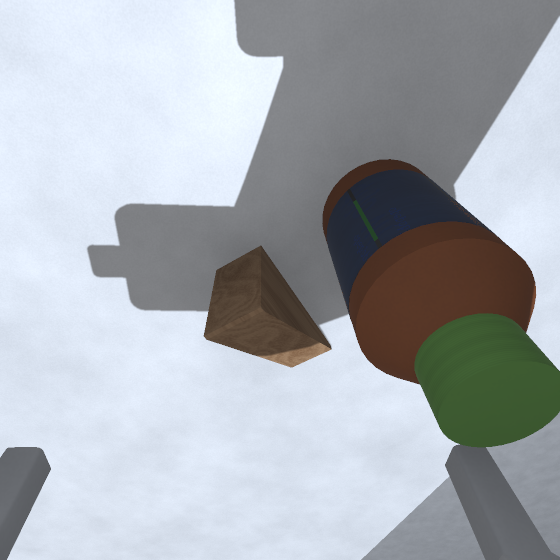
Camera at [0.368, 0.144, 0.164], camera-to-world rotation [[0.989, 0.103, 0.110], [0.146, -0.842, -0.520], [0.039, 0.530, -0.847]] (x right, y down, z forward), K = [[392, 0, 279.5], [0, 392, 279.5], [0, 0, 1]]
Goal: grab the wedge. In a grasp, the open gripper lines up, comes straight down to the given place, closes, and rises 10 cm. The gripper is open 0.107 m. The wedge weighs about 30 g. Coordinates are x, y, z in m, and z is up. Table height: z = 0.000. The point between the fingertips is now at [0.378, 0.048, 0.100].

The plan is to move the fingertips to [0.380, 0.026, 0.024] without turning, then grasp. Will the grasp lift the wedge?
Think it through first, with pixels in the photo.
Open fingertips: [138, 335] and [370, 337]
Their height above the table: 0.024 m
Way in: clear.
The fingers overlap it by 0.014 m from their tips.
They meet a corner or a slope.
That's too steep for friction to hold.
Answer: No.

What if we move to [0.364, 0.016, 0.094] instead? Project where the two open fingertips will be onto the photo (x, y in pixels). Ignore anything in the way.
[27, 500] and [365, 495]

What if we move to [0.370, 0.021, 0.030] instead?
[111, 351] and [350, 353]

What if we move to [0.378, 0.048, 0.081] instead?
[77, 399] and [423, 400]

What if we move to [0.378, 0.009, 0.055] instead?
[114, 414] and [371, 414]
